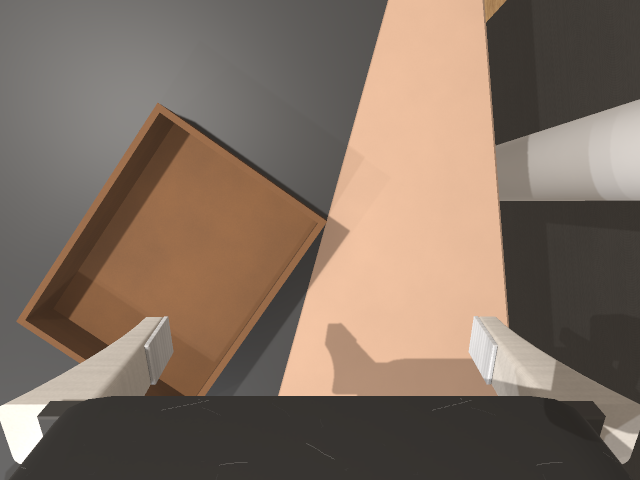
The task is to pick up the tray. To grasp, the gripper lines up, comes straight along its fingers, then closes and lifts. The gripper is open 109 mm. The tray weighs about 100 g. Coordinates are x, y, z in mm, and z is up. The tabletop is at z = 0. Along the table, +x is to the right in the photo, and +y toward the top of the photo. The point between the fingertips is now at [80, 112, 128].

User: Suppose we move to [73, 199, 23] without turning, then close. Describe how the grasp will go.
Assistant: A finger hits the tray on the way in.

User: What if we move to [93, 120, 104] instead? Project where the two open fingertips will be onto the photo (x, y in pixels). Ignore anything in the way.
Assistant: [222, 299] and [481, 298]

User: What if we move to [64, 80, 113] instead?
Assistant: [148, 401] and [417, 401]

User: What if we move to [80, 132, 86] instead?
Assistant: [202, 263] and [439, 263]

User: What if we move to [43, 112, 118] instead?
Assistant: [86, 327] and [366, 327]
